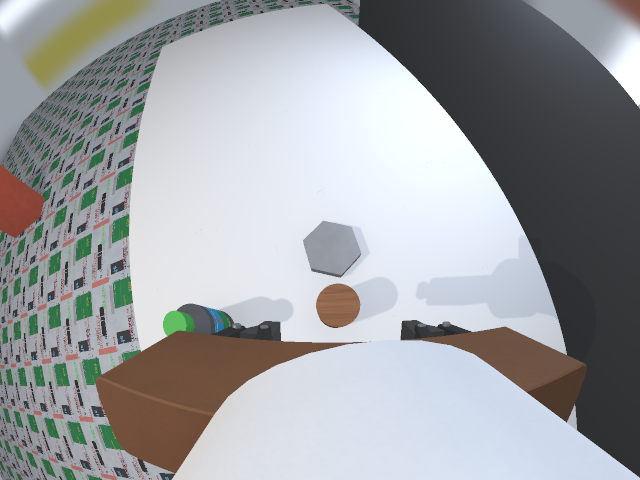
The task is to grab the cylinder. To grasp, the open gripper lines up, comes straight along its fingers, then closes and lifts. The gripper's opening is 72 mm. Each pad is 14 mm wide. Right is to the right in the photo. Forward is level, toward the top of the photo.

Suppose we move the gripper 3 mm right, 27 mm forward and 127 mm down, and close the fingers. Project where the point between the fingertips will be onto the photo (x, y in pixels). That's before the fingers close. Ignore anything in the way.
(336, 307)

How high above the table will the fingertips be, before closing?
48 mm

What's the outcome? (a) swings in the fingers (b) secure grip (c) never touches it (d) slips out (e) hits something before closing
b

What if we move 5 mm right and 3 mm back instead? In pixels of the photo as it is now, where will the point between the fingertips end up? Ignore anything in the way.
(350, 338)

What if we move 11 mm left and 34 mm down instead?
(323, 333)

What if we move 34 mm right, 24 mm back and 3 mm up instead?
(400, 369)

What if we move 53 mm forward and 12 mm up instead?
(341, 242)
